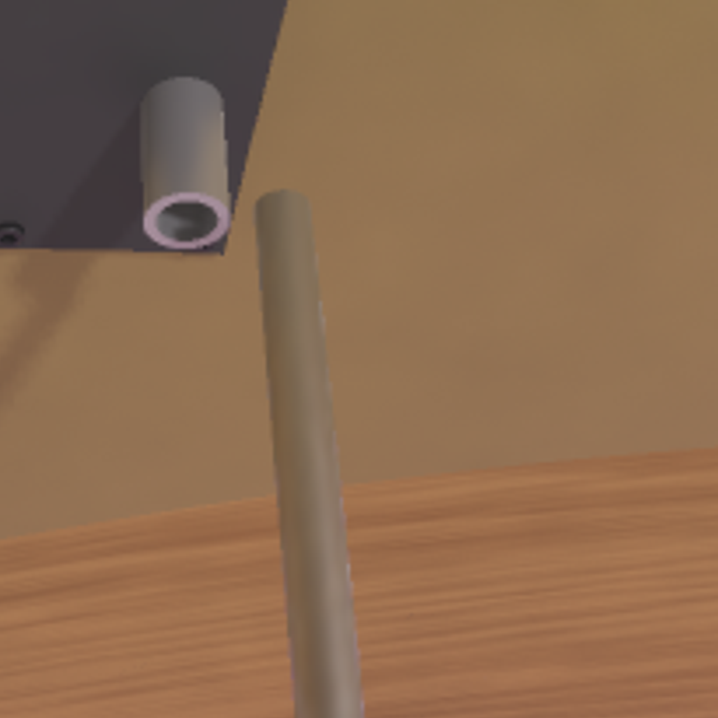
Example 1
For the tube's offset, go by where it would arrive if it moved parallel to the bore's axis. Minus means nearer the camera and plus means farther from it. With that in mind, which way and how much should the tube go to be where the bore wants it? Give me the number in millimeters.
+13.2 mm

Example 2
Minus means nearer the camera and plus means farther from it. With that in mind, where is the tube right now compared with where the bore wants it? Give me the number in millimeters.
-13.2 mm

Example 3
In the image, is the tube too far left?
No
